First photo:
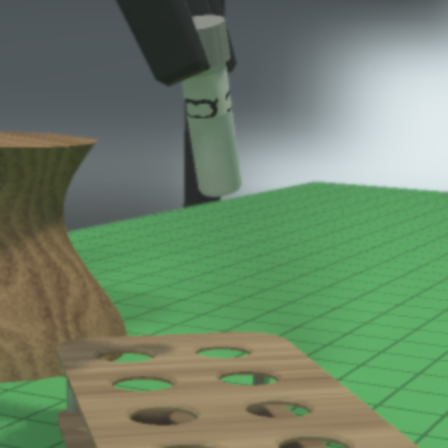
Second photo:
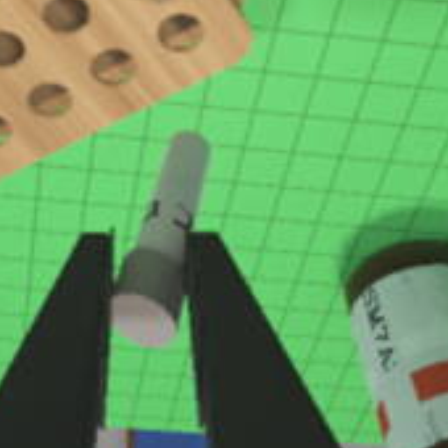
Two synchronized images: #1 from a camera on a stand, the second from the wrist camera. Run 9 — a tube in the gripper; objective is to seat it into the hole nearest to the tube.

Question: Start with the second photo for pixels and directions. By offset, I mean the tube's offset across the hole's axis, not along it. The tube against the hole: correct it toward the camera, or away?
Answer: away
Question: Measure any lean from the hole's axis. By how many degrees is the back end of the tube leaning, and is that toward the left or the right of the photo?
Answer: 17°, toward the left.
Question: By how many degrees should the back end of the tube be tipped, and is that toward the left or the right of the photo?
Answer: 17°, toward the right.
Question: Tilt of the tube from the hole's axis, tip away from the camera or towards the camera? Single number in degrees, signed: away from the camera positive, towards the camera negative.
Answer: 5
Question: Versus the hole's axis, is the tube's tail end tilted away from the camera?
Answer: No
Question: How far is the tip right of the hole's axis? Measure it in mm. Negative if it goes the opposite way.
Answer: 0
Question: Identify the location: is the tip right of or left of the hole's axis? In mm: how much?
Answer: 0 mm
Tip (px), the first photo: (221, 189)
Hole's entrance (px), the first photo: (223, 350)
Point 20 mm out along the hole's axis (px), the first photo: (224, 276)
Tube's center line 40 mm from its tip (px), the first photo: (197, 34)
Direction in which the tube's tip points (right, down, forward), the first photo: [0.11, 0.87, 0.48]
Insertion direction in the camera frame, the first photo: [-0.03, 0.97, 0.23]
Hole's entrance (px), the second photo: (180, 33)
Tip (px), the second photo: (191, 146)
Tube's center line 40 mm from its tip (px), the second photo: (145, 306)
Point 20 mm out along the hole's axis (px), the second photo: (184, 81)
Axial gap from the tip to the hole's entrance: 43 mm
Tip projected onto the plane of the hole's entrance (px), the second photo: (181, 30)
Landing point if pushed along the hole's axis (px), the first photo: (218, 349)
